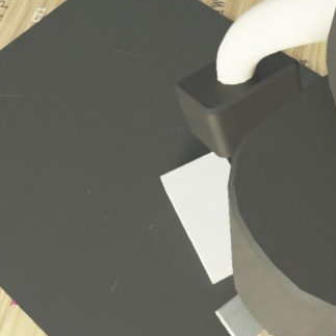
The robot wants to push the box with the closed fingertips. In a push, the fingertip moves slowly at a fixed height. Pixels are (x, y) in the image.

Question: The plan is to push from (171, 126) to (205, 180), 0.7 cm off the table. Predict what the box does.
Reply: It slides along with almost no turn.
